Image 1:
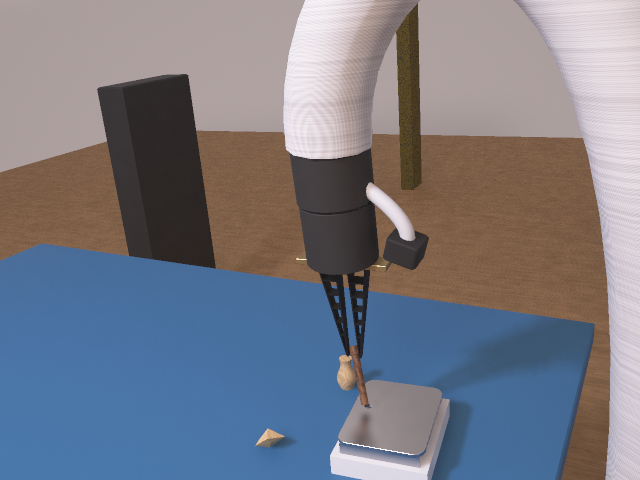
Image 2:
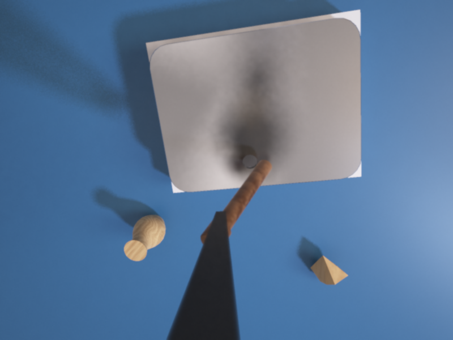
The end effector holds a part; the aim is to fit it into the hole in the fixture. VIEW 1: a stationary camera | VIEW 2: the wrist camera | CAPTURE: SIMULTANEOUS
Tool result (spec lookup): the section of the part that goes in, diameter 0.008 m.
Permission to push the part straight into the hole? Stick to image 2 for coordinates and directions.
Not yet. Swing the part's rear end 23° right and 20° up in the image, pivoting on its tip. Shift the part 9.2 mm left and 0.5 mm down in the image. Then guide it straight in.

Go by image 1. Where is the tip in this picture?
(365, 404)

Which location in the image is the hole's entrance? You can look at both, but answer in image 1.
(368, 406)

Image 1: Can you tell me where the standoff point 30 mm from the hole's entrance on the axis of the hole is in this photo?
(367, 381)

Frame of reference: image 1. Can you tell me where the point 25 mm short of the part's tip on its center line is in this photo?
(360, 380)

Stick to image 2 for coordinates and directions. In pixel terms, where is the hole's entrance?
(249, 161)

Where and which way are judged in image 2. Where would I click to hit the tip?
(265, 164)

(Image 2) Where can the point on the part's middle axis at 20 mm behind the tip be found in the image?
(251, 185)

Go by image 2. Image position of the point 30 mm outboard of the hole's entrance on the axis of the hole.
(248, 176)

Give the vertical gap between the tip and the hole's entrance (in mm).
7.7

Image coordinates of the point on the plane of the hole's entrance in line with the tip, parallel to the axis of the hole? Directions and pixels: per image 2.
(265, 161)

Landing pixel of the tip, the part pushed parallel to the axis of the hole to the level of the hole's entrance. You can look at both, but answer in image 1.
(365, 410)
